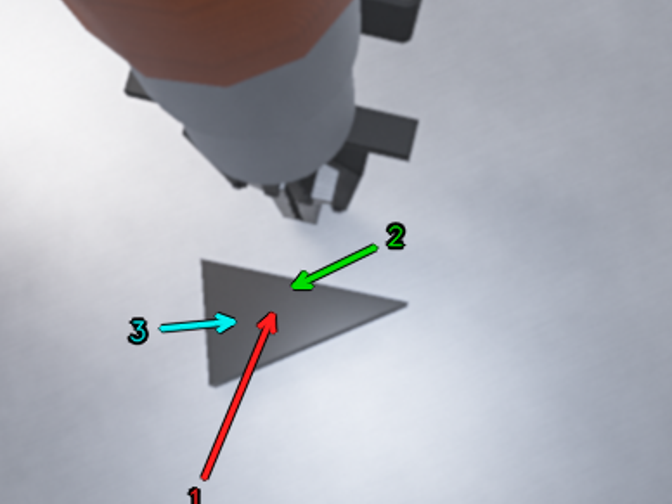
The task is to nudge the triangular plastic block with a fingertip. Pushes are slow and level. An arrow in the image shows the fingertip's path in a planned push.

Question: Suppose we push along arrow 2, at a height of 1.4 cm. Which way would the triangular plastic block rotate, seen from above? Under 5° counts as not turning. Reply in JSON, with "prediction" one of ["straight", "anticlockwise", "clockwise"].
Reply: {"prediction": "straight"}
